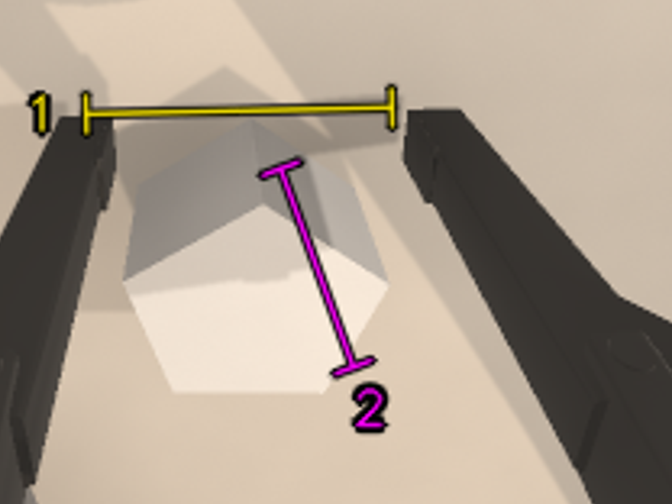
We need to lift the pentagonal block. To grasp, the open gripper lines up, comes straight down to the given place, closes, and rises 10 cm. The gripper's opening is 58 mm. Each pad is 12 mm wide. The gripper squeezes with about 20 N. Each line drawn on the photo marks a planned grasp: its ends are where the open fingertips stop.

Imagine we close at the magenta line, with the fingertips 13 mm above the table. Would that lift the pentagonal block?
No.
